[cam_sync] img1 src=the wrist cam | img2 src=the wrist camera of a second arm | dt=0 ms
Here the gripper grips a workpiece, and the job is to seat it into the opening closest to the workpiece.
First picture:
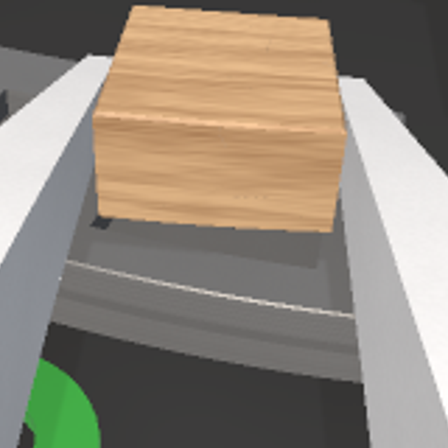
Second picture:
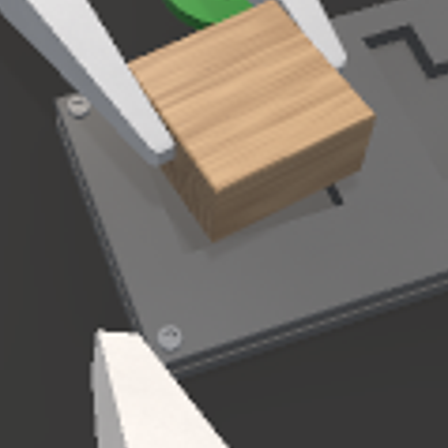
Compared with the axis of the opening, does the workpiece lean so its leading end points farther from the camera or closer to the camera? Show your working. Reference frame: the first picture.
Leading end at x=220, y=159
20 mm back along its center line: x=224, y=79
If it were straight, that would be at x=226, y=75
The difference has a component of 3.9 px closer to the camera
At about 2.16 px/mm, that's 3.9 / 2.16 = 1.8 mm
Its rear end leans asin(1.8 / 20) = 5° that way, so its leading end points farther from the camera
=> Farther
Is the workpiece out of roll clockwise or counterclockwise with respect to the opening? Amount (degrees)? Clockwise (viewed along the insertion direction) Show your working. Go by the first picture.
Across its leading end, its midline runs from x=120, y=150 to x=320, y=165
Matched to the opening, that would run from x=124, y=141 to x=320, y=175
So it's rolled about 10° counterclockwise
=> Counterclockwise, 10°
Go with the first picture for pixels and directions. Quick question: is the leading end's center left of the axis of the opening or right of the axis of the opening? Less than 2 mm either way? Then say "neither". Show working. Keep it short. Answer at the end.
Leading end at x=220, y=159, opening at x=224, y=187
Gap along the axis ≈ 6.8 mm
Pushed straight in, it lands at x=218, y=185
Its miss has a component of 5.8 px left
Scale that way ≈ 4.6 px/mm
Offset = 5.8 / 4.6 = 1.3 mm
=> neither
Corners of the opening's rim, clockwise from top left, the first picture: x=154, y=122, x=335, y=152, x=316, y=269, x=90, y=226
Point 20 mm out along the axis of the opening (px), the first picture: x=230, y=107
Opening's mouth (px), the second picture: x=232, y=158
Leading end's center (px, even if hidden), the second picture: x=240, y=145
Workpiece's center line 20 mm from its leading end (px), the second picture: x=245, y=99
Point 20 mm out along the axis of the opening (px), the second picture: x=240, y=119
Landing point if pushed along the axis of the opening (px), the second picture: x=237, y=158
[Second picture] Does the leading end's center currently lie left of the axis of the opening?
No
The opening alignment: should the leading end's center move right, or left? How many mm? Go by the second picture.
Left, 1.4 mm
